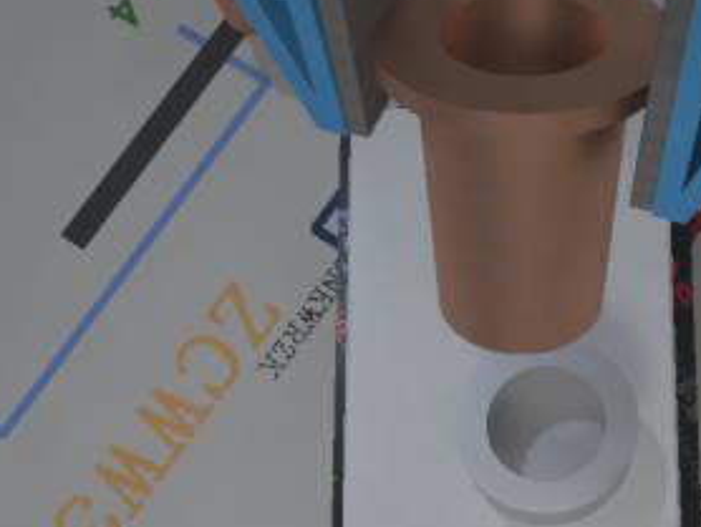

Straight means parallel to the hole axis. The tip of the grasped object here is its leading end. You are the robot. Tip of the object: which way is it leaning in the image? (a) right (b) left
b

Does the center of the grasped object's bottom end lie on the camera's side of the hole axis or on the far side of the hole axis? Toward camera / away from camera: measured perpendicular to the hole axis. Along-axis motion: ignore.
Far side

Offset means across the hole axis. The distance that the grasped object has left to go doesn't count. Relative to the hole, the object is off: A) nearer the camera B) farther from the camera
B

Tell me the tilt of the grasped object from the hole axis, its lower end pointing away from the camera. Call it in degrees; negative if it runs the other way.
-23

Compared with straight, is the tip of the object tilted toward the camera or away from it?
The tip is tilted 23° toward the camera.

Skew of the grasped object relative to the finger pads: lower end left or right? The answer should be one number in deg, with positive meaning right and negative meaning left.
3

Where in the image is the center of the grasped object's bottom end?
(521, 296)

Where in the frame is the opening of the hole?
(545, 423)

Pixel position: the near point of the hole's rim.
(552, 481)

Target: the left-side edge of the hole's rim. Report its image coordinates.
(486, 431)

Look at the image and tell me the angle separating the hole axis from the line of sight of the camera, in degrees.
19

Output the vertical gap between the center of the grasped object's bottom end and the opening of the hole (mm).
37

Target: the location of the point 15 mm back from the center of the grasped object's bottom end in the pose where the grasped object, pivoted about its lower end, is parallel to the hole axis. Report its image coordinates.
(511, 227)

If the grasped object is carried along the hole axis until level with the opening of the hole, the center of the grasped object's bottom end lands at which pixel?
(535, 401)
